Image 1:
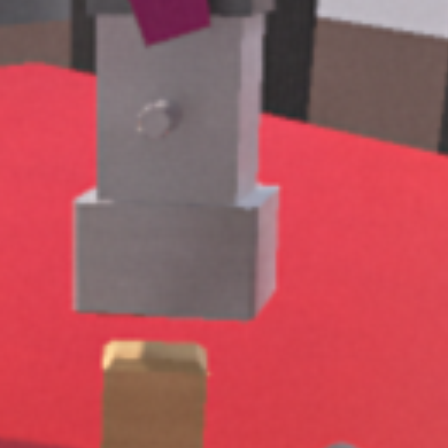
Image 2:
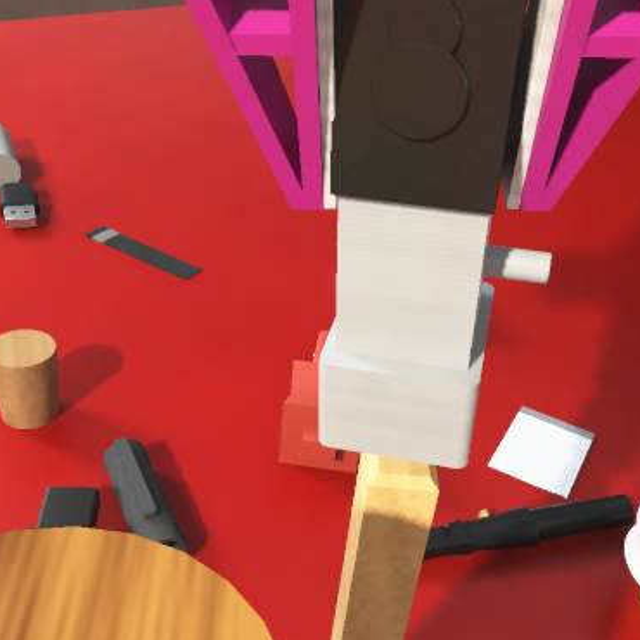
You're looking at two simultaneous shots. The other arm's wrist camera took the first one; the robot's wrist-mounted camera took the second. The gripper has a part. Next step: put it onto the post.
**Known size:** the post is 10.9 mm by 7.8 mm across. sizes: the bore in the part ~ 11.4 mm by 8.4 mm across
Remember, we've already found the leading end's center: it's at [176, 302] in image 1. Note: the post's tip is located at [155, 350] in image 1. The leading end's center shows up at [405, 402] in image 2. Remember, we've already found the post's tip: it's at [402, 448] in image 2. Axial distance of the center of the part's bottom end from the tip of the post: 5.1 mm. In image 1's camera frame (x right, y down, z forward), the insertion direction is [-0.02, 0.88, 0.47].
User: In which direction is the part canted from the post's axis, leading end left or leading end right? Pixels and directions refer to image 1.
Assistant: right
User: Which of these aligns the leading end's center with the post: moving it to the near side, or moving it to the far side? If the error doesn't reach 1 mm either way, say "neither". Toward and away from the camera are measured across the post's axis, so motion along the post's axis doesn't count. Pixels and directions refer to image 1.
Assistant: neither
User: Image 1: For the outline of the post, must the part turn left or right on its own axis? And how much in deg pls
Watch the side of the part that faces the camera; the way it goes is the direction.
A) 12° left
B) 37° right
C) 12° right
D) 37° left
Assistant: C
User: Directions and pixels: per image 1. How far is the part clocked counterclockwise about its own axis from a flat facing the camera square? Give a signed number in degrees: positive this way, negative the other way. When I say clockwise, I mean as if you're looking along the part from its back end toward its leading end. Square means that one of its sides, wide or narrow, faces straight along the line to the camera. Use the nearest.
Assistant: -11
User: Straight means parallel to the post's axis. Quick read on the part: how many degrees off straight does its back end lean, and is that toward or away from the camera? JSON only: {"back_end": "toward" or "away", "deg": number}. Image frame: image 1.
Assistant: {"back_end": "away", "deg": 5}
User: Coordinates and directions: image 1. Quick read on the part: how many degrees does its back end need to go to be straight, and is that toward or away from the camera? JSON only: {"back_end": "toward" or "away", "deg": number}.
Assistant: {"back_end": "toward", "deg": 5}
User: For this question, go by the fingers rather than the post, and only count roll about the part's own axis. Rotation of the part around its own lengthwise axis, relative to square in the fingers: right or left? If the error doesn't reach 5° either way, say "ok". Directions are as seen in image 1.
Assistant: left
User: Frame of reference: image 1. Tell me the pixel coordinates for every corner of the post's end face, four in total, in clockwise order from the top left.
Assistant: [115, 340], [196, 343], [197, 360], [114, 357]
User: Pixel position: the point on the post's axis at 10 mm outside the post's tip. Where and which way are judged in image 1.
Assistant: [160, 256]
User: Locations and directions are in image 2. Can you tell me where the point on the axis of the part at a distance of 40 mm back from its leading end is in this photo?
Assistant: [435, 35]
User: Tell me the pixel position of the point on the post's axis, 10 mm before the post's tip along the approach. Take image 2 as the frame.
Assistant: [416, 378]
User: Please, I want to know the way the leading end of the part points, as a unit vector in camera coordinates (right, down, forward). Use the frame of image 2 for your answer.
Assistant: [-0.03, 0.79, 0.61]
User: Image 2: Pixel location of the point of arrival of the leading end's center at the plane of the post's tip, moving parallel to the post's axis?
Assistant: [398, 436]
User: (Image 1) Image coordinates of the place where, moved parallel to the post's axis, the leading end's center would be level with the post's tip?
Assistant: [173, 349]
